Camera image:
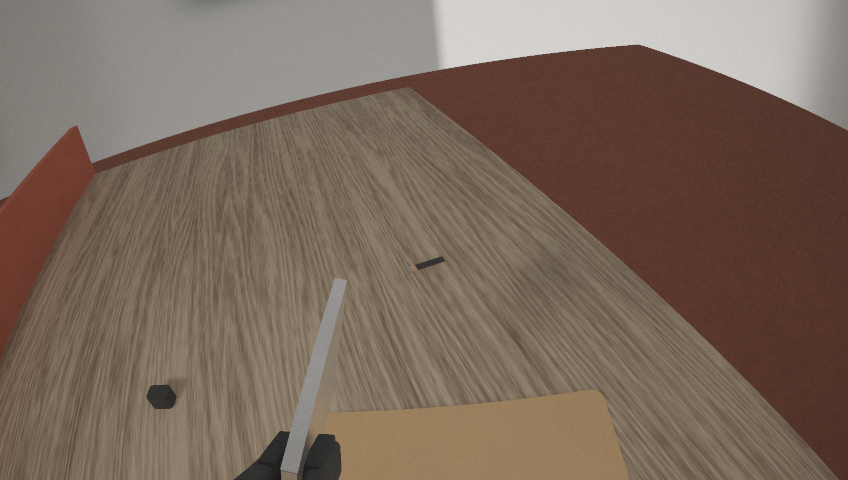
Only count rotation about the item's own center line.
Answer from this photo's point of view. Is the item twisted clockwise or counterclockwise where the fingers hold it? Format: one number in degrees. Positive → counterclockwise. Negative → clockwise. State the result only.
-11
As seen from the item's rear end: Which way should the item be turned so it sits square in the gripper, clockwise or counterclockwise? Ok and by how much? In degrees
Counterclockwise, 11 degrees
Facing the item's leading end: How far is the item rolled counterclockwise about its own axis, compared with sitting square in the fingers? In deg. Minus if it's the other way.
11
